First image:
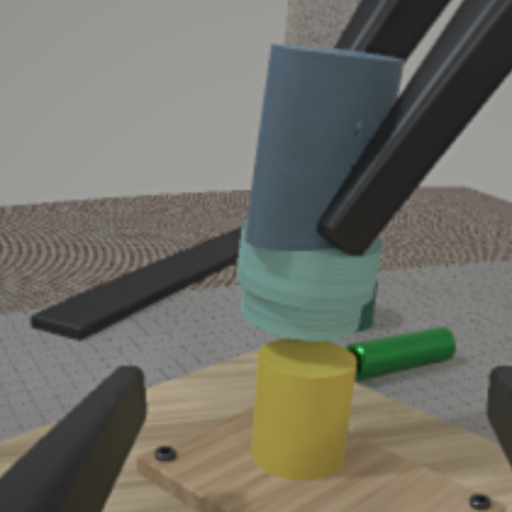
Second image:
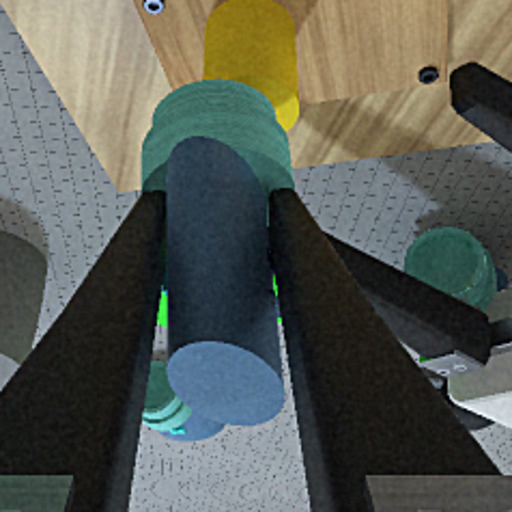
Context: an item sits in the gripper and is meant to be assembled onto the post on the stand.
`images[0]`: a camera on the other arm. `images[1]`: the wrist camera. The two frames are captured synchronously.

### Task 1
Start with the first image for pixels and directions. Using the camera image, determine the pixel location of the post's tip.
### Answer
[307, 356]

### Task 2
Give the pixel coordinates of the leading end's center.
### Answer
[299, 316]

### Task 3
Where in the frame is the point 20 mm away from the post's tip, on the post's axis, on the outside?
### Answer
[314, 281]

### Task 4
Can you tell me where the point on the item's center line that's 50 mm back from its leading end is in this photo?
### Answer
[330, 126]

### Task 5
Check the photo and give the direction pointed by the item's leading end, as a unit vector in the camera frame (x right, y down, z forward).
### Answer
[-0.15, 0.87, 0.46]

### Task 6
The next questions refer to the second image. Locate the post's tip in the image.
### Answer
[250, 111]

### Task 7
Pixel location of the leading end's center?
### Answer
[214, 124]

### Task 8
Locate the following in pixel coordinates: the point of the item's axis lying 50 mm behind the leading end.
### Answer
[224, 304]

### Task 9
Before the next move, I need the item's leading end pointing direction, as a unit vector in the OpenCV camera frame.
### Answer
[-0.05, -0.81, 0.58]

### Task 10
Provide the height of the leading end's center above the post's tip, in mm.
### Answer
7.3 mm

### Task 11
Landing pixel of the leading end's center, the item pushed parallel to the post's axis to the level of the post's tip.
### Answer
[214, 101]

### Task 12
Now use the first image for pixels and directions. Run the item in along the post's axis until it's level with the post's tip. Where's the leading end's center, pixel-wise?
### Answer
[297, 342]

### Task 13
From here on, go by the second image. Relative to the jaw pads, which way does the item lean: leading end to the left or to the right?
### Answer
Left

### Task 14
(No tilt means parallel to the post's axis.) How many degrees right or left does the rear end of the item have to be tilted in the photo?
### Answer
4° left.

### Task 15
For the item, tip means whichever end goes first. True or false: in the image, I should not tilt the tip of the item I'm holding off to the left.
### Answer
True

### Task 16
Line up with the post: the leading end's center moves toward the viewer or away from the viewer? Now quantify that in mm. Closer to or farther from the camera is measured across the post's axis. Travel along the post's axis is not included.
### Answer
Away, 3.3 mm

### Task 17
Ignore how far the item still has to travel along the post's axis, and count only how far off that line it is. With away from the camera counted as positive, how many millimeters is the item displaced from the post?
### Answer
-3.3 mm

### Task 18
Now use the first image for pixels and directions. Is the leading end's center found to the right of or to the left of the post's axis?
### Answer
Left

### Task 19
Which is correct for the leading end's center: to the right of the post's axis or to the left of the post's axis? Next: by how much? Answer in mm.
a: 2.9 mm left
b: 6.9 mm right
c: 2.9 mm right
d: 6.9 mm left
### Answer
a
